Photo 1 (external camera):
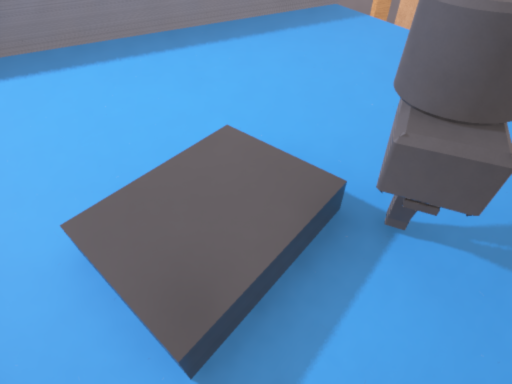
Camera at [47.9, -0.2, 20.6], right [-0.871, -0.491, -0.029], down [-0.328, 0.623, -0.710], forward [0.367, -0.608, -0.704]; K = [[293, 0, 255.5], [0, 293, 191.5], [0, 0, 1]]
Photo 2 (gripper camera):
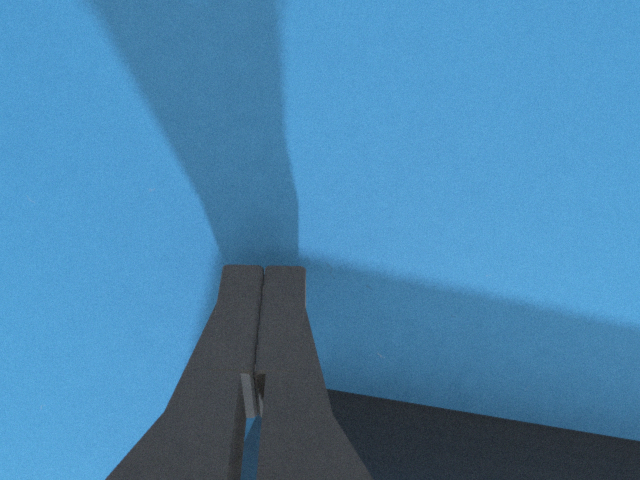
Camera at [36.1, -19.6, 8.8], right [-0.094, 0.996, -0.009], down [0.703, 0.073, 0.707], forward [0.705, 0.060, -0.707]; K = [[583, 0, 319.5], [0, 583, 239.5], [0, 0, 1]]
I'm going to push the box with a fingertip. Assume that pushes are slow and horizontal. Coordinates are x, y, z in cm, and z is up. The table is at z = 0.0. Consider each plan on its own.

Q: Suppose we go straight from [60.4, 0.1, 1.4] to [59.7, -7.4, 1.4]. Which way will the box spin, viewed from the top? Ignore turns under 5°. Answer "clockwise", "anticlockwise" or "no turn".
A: no turn

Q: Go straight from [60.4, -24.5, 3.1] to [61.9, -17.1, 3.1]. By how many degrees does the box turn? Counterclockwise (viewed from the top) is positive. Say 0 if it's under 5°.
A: 13

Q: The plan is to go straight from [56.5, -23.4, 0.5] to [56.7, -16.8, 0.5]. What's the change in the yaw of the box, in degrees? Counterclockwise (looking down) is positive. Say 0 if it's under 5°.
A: -7

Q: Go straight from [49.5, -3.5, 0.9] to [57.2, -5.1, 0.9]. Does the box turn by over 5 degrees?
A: Yes.

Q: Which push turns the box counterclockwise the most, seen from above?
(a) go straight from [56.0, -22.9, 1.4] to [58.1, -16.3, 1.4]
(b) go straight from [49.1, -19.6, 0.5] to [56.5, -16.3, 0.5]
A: (b)
